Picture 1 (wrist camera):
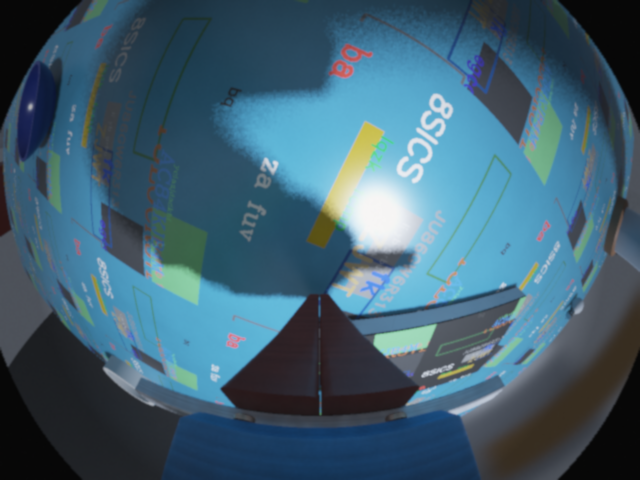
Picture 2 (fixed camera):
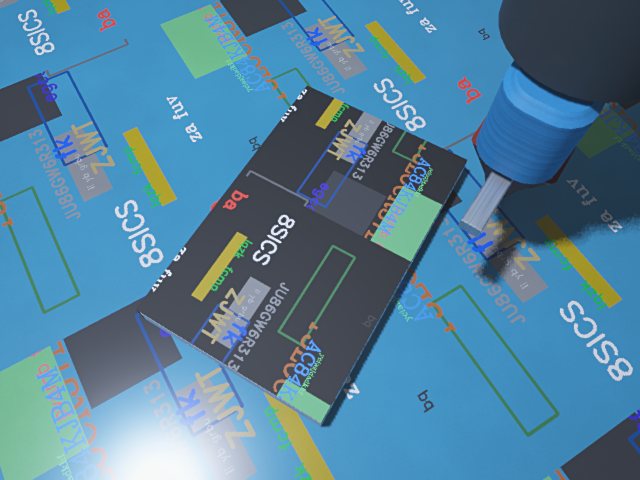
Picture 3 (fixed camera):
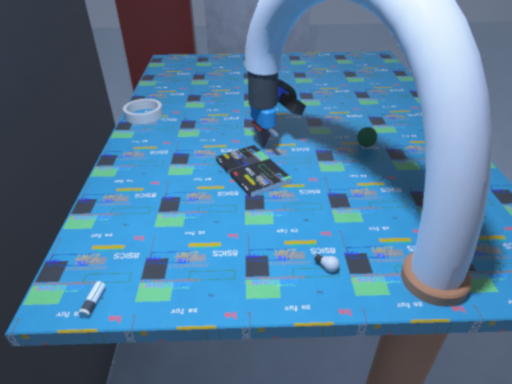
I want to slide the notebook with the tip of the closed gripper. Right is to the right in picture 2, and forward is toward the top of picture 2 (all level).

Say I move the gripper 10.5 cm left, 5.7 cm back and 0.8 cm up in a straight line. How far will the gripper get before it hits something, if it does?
About 2.7 cm
